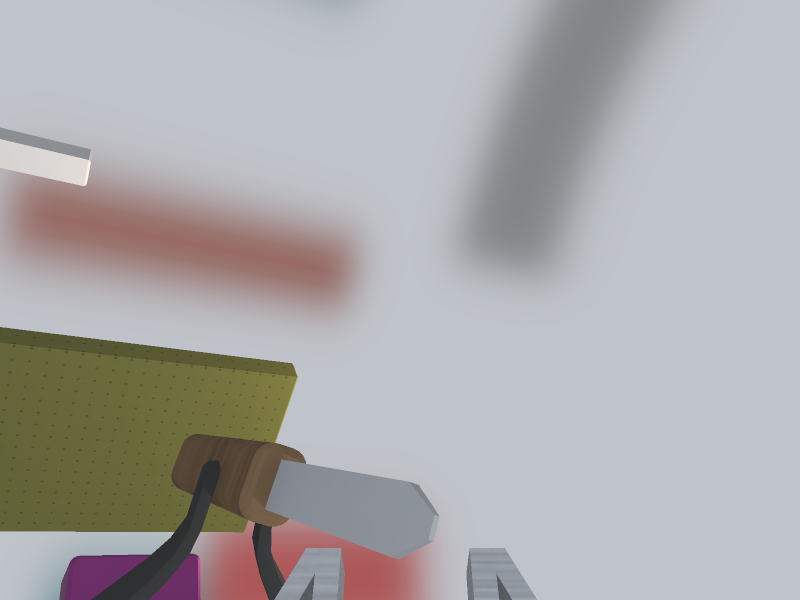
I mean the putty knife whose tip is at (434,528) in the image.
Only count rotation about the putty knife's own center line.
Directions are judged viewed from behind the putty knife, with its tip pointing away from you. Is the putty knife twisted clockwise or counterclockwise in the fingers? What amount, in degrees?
14 deg counterclockwise
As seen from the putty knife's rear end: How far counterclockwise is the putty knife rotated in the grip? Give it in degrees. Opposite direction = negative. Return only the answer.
14
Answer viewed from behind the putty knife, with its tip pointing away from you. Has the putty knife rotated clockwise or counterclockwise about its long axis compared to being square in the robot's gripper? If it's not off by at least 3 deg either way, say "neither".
counterclockwise
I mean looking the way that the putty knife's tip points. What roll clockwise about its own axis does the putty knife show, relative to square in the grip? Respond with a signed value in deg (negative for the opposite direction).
-14
